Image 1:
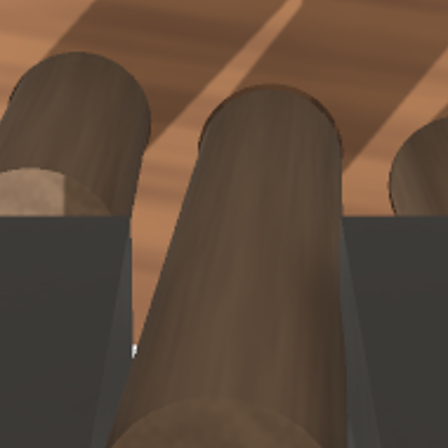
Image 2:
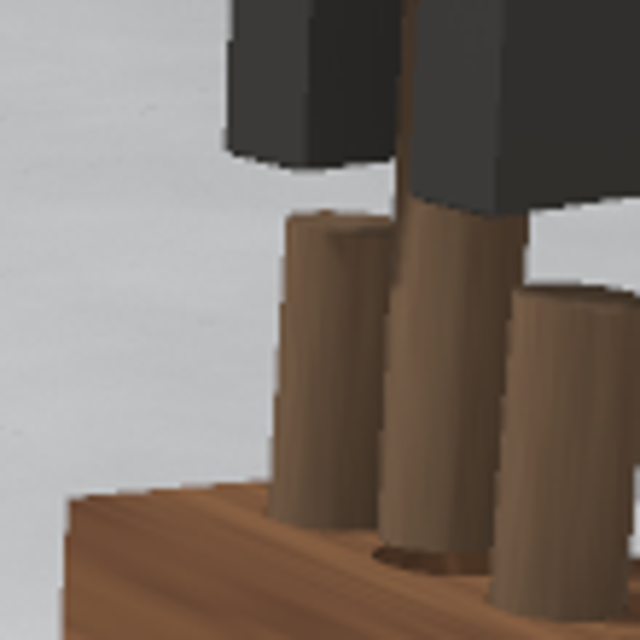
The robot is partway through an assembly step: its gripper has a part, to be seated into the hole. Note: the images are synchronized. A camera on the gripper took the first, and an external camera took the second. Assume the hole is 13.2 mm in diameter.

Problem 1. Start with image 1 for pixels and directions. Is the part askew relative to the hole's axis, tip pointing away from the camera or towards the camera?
away

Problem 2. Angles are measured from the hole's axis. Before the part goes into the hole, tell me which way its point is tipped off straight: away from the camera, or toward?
Away

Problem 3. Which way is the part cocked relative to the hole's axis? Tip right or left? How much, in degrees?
3.7° right

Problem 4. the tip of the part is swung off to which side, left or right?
right
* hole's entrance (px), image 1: (270, 153)
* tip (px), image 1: (270, 158)
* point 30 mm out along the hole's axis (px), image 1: (280, 301)
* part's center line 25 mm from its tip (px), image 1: (255, 264)
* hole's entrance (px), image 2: (442, 558)
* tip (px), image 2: (444, 541)
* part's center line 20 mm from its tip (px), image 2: (455, 331)
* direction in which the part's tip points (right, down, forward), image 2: [-0.07, 0.98, 0.18]
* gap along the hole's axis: 2 mm
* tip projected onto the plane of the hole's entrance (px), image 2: (443, 558)
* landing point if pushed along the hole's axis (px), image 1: (270, 152)

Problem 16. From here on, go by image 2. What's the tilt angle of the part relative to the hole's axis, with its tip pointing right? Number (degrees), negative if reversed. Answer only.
1.3

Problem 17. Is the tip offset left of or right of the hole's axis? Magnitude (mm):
0 mm
